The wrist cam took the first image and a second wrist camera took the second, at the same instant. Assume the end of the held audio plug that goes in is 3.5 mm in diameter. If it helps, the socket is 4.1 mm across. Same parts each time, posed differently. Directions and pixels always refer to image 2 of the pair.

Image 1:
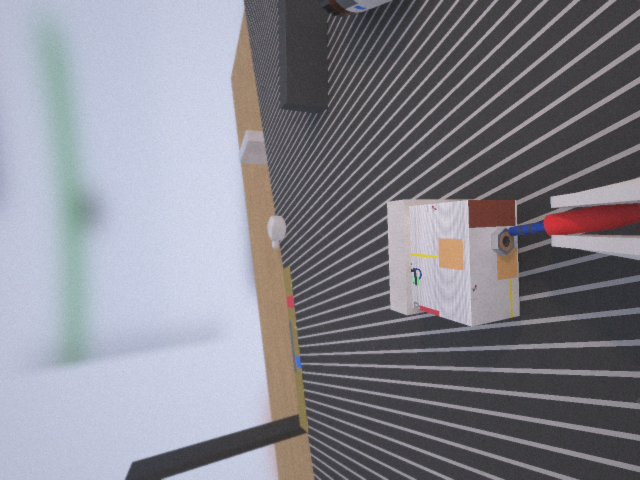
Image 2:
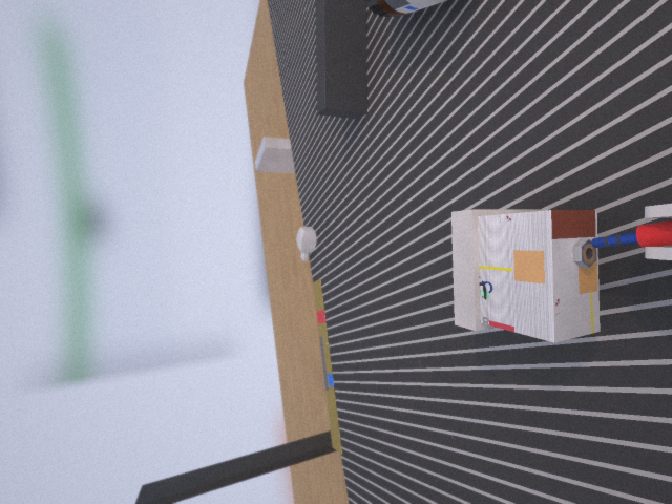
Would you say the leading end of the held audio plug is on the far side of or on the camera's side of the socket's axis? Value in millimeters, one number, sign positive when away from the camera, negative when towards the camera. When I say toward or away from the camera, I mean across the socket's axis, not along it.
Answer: +2
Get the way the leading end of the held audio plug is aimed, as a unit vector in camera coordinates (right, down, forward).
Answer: [-0.40, 0.15, 0.91]

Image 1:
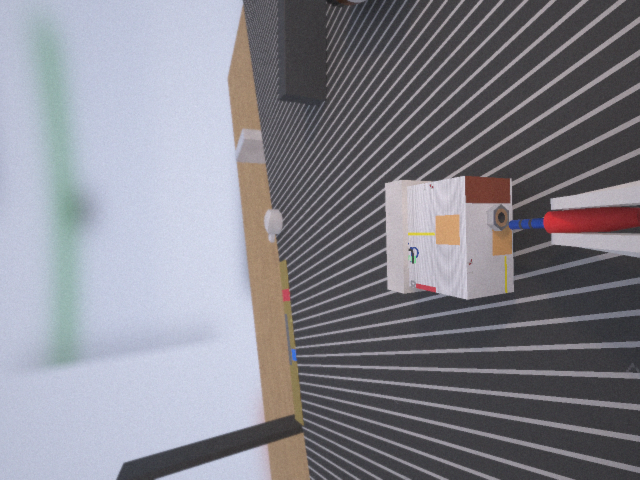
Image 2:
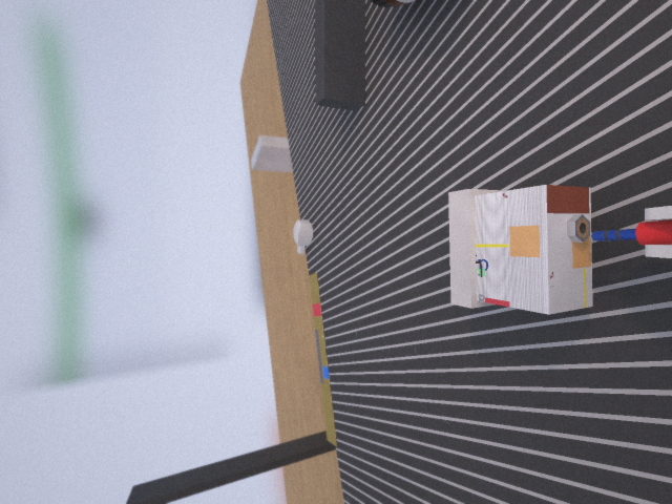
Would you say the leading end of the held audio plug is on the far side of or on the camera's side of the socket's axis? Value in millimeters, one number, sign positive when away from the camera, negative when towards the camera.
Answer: +1
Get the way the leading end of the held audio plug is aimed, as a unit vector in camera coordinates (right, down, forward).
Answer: [-0.37, 0.04, 0.93]

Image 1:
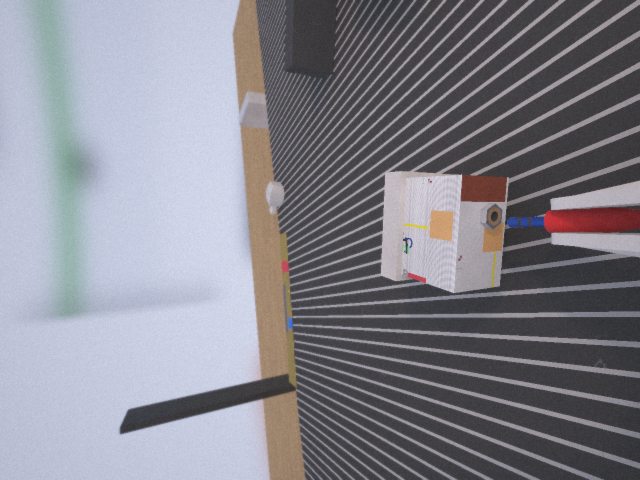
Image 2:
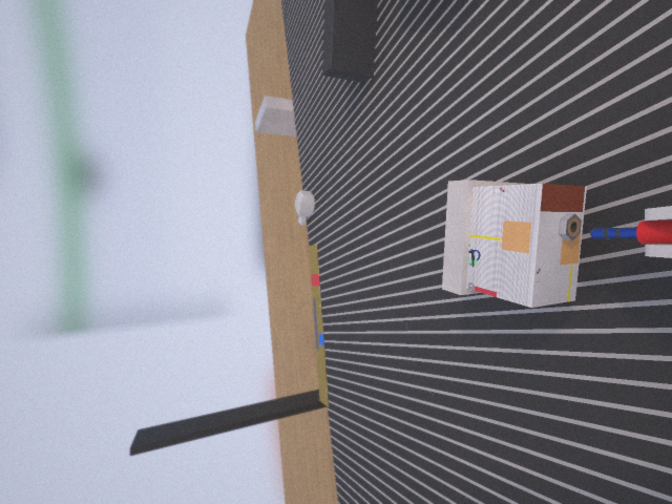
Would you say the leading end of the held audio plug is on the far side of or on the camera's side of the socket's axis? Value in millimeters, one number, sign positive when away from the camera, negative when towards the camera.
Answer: -1
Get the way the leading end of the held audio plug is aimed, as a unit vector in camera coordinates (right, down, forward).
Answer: [-0.42, 0.00, 0.91]

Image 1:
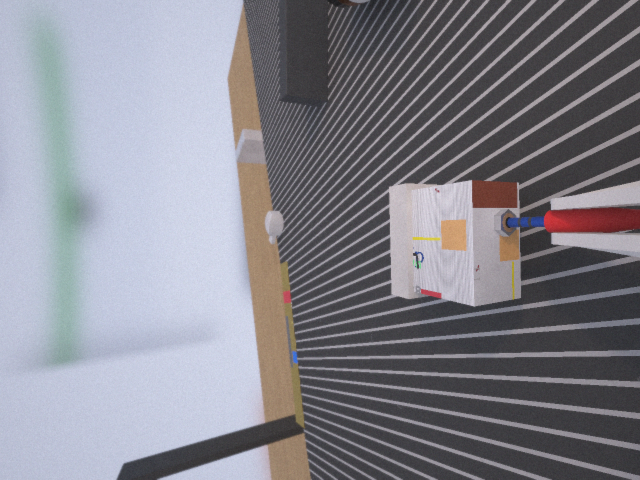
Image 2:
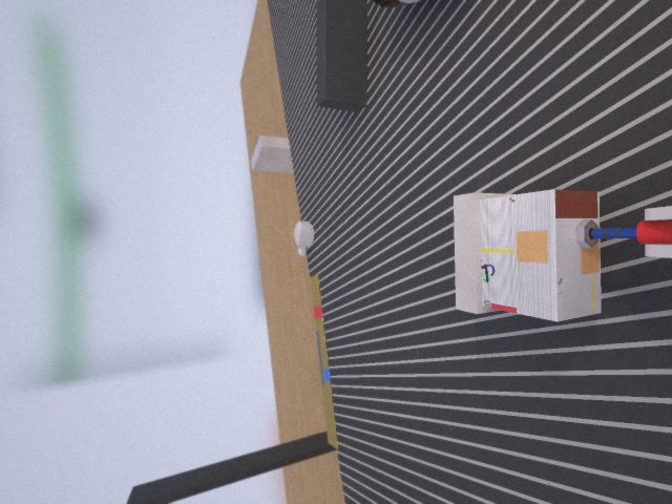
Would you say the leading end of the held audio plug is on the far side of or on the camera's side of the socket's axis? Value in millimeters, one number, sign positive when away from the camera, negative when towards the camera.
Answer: 0
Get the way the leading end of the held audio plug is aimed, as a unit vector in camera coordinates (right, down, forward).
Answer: [-0.42, 0.00, 0.91]
